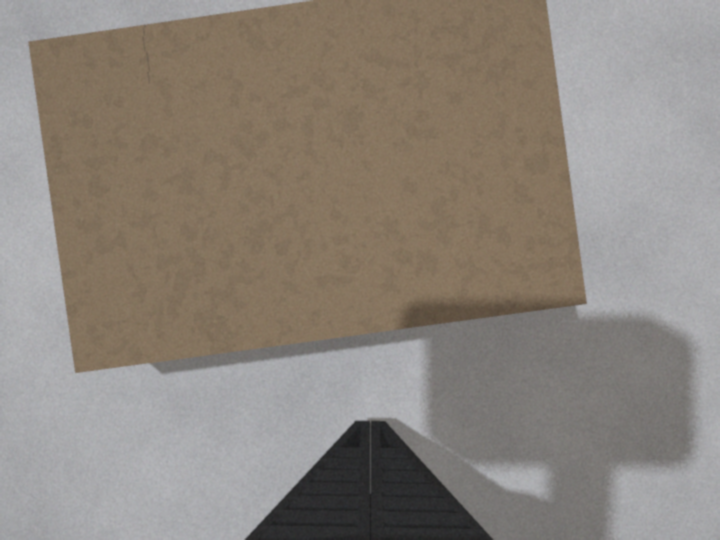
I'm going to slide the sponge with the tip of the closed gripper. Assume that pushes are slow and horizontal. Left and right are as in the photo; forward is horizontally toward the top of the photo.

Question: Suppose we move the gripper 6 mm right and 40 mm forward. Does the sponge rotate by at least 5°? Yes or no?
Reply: Yes

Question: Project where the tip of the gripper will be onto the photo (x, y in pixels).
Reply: [393, 261]

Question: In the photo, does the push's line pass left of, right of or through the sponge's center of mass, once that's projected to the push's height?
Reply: Right of it

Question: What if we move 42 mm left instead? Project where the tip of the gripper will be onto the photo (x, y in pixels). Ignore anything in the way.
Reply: [190, 431]
